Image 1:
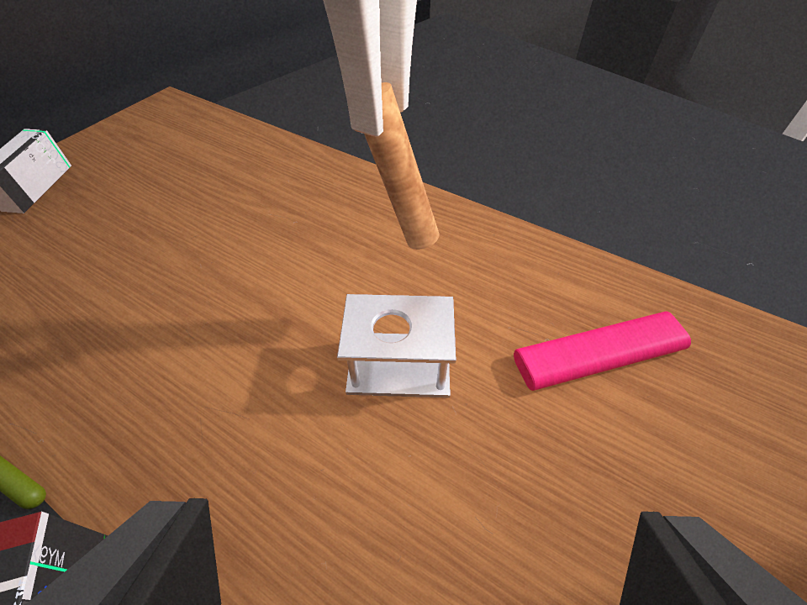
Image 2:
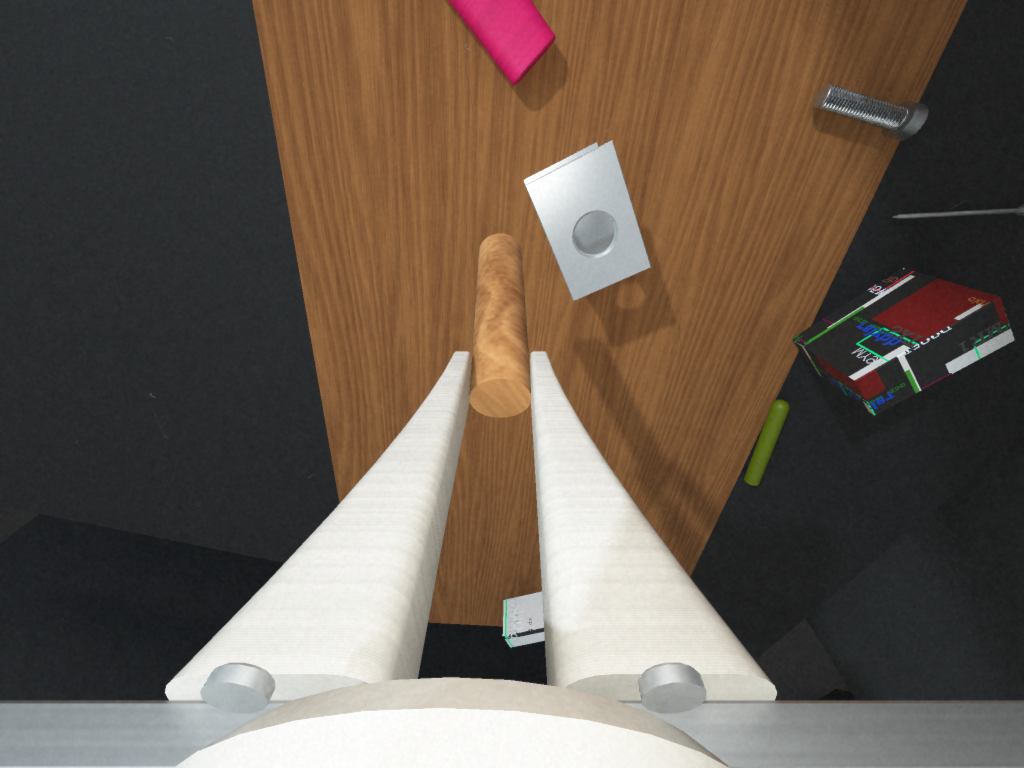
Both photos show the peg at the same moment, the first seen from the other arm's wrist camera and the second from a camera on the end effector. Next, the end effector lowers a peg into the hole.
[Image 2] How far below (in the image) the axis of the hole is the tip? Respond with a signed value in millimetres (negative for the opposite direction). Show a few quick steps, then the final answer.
Tip at x=500, y=253, hole at x=595, y=234
Gap along the axis ≈ 24.5 mm
Pushed straight in, it lands at x=502, y=242
Its miss has a component of 7.2 px down in the image
Scale that way ≈ 2.18 px/mm
Offset = 7.2 / 2.18 = 3.3 mm
Answer: 3.3

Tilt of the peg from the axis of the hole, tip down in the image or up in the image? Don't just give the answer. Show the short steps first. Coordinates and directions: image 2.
Tip at x=500, y=253
50 mm back along its center line: x=500, y=331
If it were straight, that would be at x=495, y=287
The difference has a component of 46.8 px down in the image
At about 2.89 px/mm, that's 46.8 / 2.89 = 16.2 mm
Its rear end leans asin(16.2 / 50) = 19° that way, so its tip points up in the image
Answer: Up
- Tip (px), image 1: x=423, y=238
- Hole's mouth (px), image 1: x=391, y=325
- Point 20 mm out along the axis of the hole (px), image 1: x=390, y=302
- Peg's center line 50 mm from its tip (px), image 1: x=393, y=155
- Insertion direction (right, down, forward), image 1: [0.01, 0.62, 0.79]
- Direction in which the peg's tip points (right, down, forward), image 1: [0.31, 0.68, 0.66]
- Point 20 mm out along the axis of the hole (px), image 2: x=603, y=243
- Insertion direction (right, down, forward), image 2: [0.00, -0.49, 0.87]
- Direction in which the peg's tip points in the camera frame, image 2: [-0.03, -0.74, 0.67]
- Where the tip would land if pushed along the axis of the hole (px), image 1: x=421, y=268

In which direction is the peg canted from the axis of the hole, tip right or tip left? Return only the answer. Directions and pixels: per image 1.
Right

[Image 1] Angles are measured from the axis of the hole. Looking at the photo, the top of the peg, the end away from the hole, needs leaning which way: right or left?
right
